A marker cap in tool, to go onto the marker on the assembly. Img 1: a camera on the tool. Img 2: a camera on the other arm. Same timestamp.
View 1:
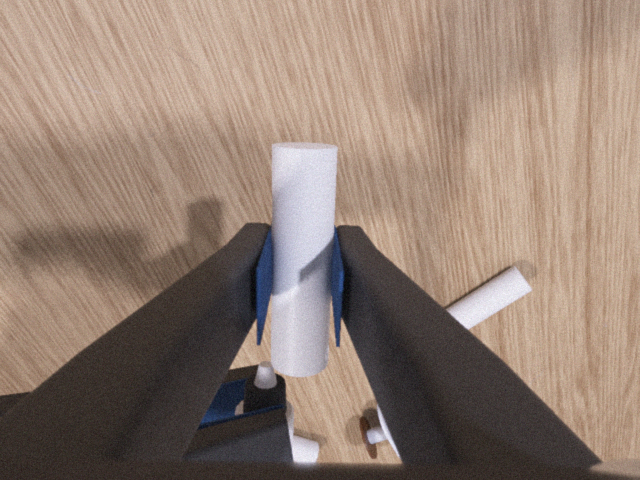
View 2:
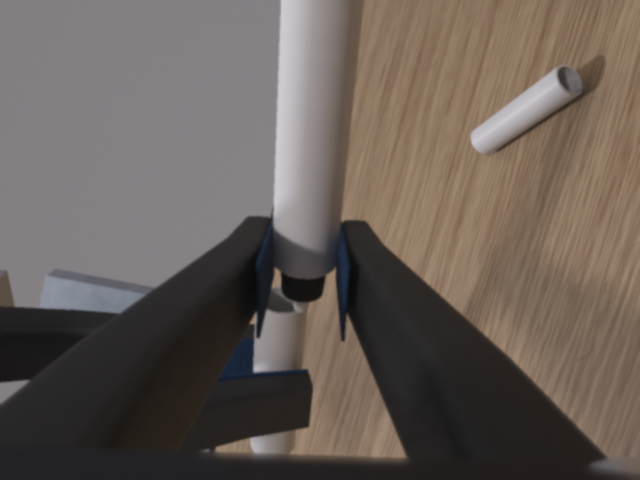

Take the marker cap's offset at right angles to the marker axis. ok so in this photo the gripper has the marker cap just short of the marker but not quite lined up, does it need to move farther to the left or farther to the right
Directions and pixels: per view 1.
farther to the left

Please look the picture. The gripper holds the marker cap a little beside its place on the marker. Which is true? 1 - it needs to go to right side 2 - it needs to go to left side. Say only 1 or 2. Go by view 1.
2

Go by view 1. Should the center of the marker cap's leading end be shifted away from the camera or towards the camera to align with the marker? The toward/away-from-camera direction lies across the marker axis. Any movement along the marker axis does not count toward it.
away

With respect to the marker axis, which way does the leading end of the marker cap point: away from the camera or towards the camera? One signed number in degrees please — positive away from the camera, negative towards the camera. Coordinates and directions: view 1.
1
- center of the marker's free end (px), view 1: [266, 364]
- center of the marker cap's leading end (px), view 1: [299, 361]
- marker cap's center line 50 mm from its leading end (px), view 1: [304, 170]
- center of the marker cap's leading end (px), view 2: [282, 299]
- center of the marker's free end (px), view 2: [301, 308]
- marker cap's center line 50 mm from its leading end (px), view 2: [273, 428]
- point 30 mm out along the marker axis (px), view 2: [295, 392]
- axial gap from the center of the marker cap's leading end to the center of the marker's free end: 3.2 mm
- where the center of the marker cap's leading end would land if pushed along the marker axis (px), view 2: [282, 290]
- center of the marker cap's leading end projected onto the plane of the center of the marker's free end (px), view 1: [299, 372]
